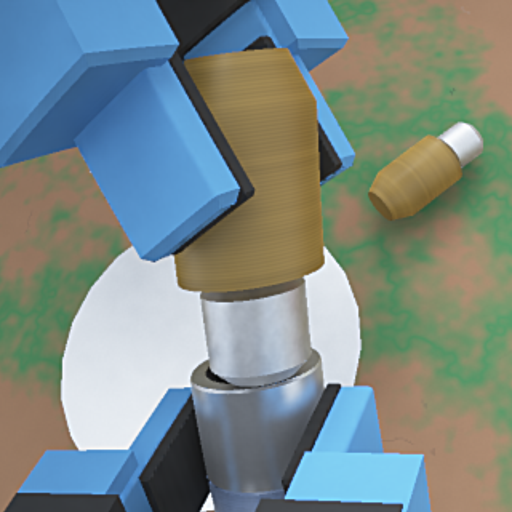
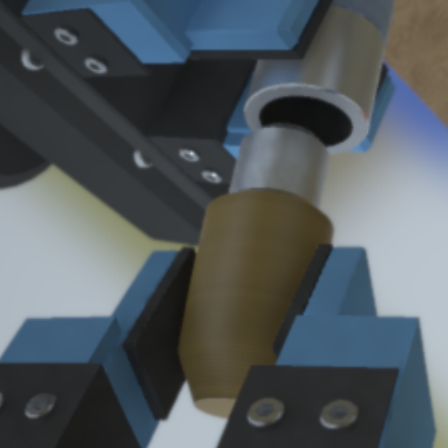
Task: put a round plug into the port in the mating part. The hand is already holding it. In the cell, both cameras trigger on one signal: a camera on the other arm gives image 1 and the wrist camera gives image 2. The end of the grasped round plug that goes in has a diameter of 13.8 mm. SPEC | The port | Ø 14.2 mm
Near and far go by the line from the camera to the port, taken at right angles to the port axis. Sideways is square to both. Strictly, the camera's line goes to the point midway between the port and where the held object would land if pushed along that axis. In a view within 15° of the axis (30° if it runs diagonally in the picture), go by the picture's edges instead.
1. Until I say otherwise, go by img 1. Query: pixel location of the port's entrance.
x=255, y=365

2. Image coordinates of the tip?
x=262, y=372

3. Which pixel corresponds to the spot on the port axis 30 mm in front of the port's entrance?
x=234, y=149

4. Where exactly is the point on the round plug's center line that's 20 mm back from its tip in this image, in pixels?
x=246, y=225

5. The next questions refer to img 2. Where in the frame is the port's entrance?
x=305, y=122

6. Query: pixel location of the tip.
x=287, y=140

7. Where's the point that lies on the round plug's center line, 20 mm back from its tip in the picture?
x=262, y=260

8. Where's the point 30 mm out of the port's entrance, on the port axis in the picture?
x=268, y=313

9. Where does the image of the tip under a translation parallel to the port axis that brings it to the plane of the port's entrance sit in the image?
x=288, y=137

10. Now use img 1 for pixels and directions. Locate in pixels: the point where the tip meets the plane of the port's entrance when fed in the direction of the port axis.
x=263, y=376

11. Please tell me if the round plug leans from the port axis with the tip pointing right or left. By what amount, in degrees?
0°

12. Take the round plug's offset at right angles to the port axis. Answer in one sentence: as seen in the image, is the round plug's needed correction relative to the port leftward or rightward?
Its needed correction is leftward.

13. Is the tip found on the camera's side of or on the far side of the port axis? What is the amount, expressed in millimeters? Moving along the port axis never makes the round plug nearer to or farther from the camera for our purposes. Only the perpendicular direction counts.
5.4 mm to the camera's side
